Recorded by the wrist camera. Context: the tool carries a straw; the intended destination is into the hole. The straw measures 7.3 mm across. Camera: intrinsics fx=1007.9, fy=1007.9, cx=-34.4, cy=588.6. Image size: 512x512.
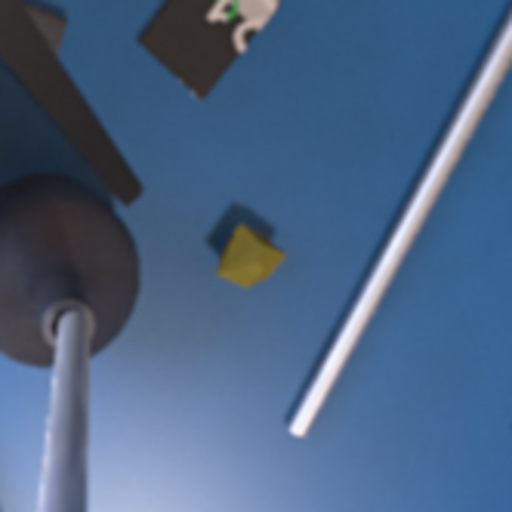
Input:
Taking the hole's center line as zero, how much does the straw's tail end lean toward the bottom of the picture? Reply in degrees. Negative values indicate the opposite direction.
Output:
0
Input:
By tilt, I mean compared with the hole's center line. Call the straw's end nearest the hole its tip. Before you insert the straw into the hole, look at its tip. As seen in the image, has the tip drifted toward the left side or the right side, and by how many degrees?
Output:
The right side, 6 degrees
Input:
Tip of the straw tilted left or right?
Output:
Right
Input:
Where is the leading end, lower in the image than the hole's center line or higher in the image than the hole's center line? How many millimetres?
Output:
0.3 mm higher
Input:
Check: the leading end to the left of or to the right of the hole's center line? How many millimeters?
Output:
1.2 mm right
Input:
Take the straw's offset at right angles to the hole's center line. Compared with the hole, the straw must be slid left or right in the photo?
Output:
Left
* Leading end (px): (74,326)
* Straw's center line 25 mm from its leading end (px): (72,352)
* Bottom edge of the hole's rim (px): (67,343)
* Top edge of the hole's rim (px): (69,309)
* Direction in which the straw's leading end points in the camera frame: [0.11, -0.46, 0.88]
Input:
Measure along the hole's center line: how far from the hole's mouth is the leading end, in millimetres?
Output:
Can't tell exactly from nearly end-on: about 0 to 8 mm. A side view would help.
